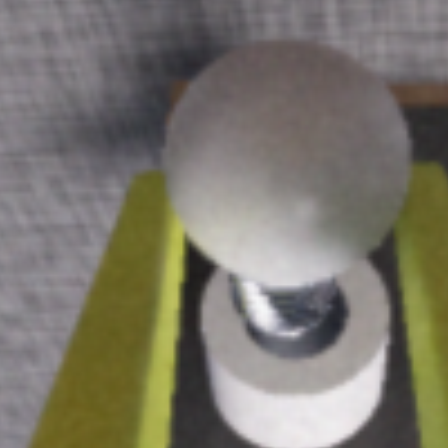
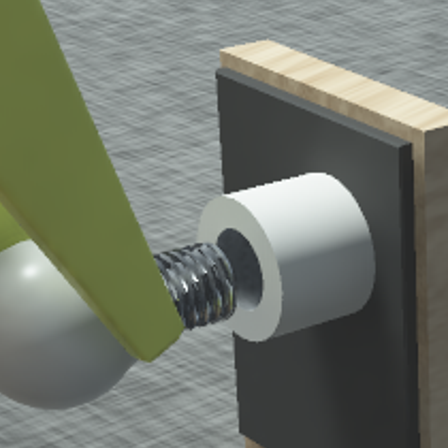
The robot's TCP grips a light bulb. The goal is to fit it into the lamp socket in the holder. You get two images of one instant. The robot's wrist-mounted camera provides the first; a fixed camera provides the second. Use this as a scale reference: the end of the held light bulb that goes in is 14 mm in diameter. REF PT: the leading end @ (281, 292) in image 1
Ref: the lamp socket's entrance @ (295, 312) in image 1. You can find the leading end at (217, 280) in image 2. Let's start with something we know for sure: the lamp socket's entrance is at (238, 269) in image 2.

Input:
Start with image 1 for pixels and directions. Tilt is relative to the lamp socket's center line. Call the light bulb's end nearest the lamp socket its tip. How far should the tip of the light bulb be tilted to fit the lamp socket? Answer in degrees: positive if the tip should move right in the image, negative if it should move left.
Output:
+2°
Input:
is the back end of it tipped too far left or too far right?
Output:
right
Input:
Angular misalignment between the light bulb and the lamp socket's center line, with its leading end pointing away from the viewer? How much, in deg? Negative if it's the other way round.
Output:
0
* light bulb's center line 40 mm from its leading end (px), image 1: (289, 111)
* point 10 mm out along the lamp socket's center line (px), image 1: (294, 276)
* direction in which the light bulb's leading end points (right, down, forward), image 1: [0.03, 0.66, 0.75]
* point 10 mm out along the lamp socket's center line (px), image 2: (189, 283)
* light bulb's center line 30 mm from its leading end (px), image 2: (56, 322)
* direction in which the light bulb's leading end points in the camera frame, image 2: [0.75, -0.29, 0.59]
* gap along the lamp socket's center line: 5 mm
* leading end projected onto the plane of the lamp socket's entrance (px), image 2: (244, 272)
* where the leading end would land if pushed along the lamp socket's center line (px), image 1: (282, 311)
